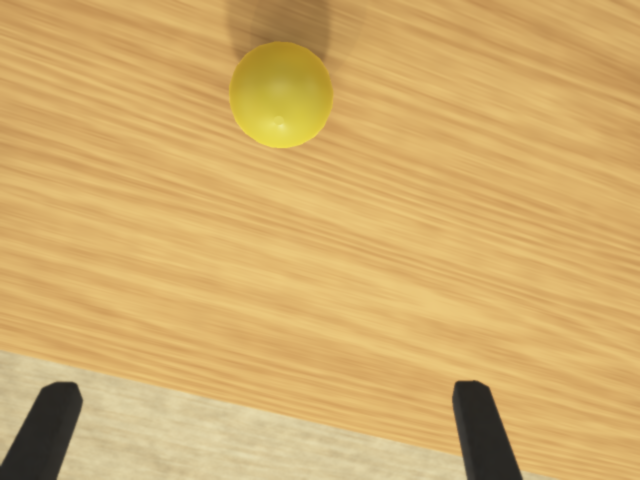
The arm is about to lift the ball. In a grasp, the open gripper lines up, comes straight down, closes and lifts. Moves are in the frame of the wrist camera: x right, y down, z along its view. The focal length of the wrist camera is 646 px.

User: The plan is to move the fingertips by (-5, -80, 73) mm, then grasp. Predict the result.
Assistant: It slips out as the fingers close.
